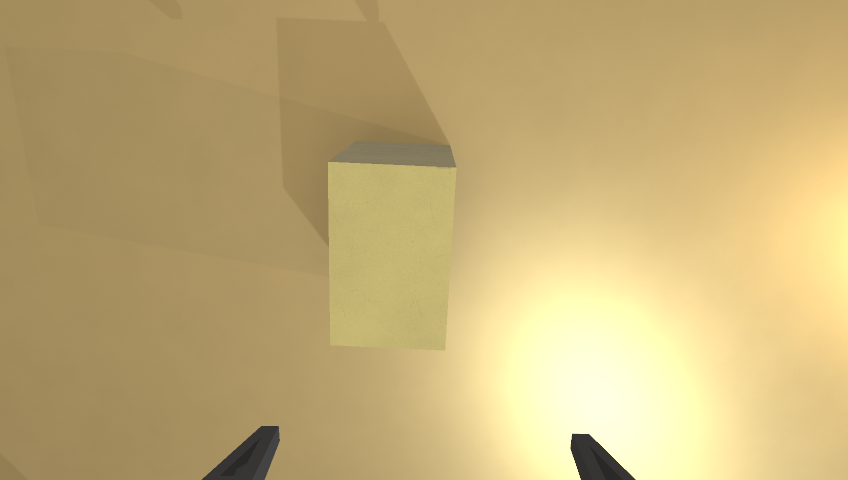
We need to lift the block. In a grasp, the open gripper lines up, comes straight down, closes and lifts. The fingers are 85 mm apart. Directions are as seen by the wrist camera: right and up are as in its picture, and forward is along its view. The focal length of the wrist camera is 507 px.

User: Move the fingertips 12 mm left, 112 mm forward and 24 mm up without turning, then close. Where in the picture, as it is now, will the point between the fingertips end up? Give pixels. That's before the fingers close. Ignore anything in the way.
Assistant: [400, 305]

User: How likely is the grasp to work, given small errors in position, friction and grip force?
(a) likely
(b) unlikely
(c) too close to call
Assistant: a

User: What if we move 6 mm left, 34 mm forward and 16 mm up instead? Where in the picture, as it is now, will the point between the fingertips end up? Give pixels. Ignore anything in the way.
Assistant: [408, 354]

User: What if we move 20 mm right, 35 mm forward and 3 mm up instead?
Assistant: [479, 390]

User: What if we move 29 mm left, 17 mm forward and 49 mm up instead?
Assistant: [334, 265]
